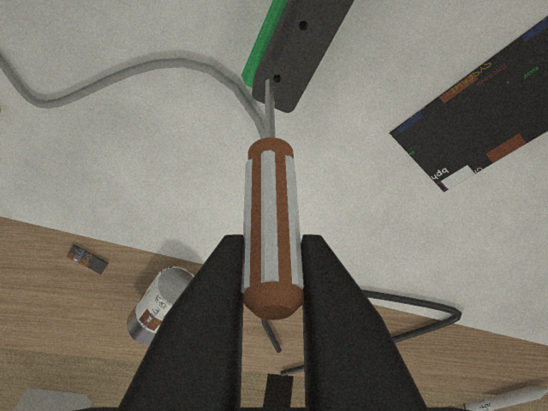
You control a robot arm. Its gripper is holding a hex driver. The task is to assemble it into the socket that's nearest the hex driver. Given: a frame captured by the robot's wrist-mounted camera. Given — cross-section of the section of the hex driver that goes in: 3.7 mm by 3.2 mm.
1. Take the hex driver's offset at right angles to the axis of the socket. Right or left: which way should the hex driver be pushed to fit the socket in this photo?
It should be pushed to the right.
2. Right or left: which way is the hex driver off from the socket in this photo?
It's off to the left.
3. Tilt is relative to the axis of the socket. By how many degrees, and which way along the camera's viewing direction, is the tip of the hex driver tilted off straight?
11° toward the camera
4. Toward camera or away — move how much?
1.7 mm away from the camera.
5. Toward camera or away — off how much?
1.7 mm toward the camera.
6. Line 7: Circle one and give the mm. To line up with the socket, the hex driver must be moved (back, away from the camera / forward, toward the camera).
Back, away from the camera, 1.7 mm
